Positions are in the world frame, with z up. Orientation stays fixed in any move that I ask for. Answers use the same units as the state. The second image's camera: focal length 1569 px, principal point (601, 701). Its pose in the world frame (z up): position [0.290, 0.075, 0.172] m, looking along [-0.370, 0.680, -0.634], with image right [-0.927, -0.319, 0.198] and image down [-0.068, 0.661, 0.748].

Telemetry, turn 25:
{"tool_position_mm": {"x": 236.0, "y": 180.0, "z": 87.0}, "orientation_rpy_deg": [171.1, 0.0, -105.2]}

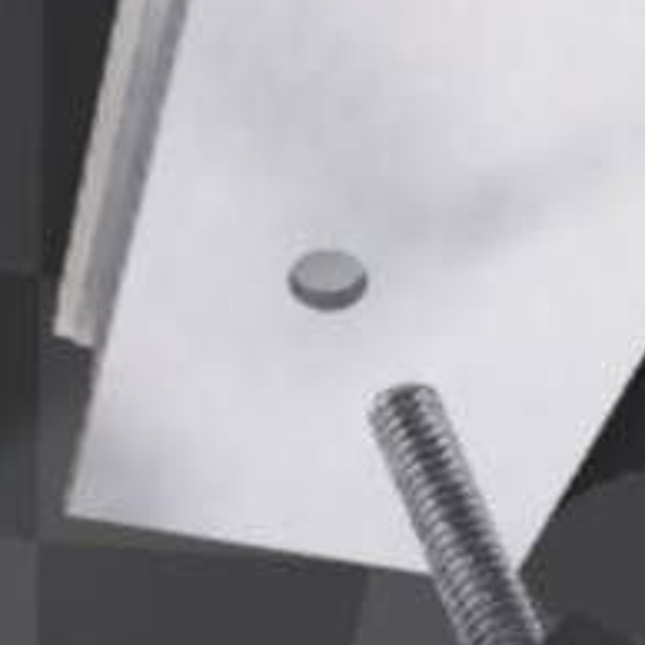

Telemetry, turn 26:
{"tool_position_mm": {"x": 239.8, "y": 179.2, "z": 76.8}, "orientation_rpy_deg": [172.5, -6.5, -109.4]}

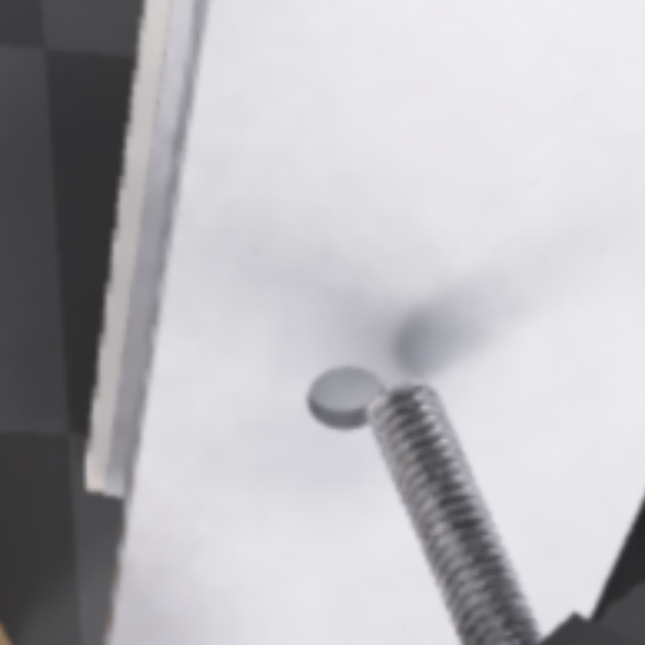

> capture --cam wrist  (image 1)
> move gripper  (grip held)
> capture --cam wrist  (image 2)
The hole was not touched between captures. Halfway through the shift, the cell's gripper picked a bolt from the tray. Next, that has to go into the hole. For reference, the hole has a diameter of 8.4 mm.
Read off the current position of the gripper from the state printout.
{"x": 239.8, "y": 179.2, "z": 76.8}
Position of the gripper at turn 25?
{"x": 236.0, "y": 180.0, "z": 87.0}
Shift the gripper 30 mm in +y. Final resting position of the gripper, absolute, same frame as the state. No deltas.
{"x": 239.8, "y": 209.2, "z": 76.8}
